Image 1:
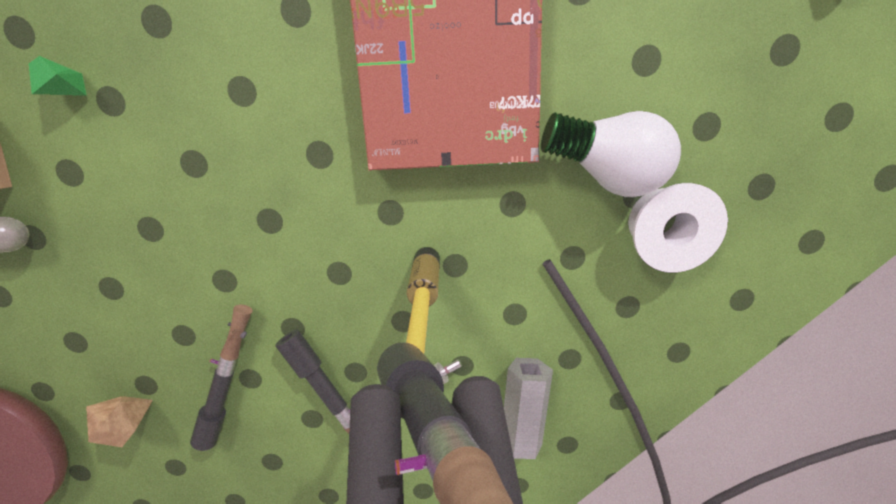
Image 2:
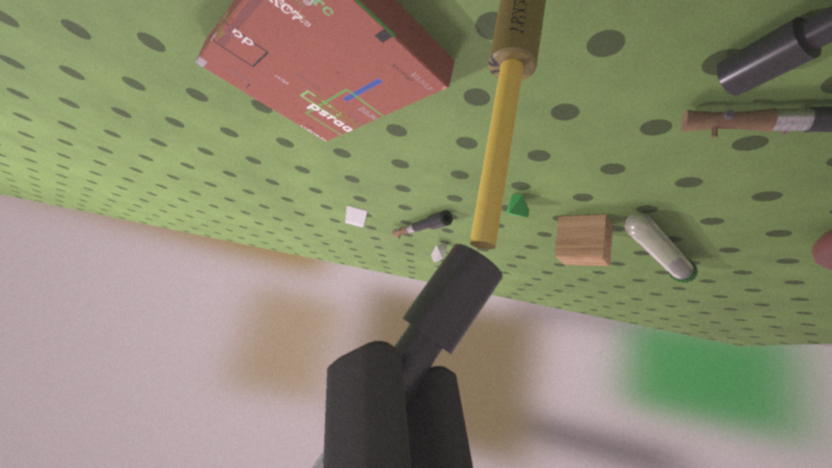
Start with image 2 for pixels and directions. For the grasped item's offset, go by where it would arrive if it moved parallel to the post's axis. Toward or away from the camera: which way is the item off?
Away from the camera
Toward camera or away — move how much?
3.4 mm toward the camera.
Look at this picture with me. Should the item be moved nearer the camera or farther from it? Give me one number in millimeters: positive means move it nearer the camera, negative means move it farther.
+3.4 mm
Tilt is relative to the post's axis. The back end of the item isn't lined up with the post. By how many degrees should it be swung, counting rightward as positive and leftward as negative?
+24.1°
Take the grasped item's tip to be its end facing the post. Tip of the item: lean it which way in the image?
Left
